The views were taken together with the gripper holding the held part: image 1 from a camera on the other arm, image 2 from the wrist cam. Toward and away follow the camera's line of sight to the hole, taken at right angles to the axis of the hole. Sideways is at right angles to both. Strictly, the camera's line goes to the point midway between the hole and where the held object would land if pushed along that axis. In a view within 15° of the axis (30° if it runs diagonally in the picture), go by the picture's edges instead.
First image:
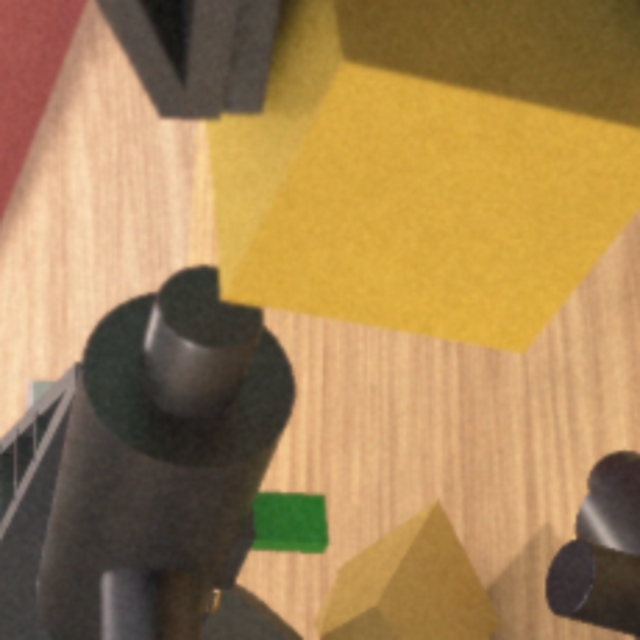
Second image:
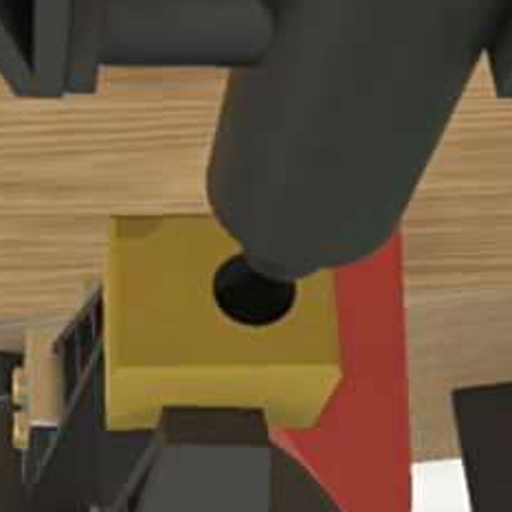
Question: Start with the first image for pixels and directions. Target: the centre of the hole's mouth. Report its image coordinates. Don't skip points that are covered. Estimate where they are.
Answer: (343, 152)
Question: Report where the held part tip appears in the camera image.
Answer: (211, 306)
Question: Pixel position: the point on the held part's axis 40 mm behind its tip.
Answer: (122, 591)
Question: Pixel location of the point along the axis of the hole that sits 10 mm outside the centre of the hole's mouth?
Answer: (279, 269)
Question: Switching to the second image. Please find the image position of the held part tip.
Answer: (283, 245)
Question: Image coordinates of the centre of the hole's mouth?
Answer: (254, 288)
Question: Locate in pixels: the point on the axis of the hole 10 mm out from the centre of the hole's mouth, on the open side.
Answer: (270, 238)
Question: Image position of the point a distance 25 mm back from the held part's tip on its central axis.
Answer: (365, 14)
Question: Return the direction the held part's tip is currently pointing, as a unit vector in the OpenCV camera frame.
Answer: [-0.01, 0.46, 0.89]
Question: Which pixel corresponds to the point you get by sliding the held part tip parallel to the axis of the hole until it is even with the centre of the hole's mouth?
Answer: (257, 317)
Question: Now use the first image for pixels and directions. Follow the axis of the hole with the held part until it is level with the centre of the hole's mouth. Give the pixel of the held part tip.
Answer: (294, 140)
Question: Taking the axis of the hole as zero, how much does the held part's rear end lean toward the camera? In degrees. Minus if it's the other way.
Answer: -6
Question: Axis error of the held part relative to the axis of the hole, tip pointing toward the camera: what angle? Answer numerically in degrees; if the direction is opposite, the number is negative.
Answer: 6
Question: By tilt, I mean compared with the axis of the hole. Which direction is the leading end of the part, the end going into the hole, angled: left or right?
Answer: left
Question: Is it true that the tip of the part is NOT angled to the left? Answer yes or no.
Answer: no
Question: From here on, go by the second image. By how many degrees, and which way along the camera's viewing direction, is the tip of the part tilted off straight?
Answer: 8° toward the camera
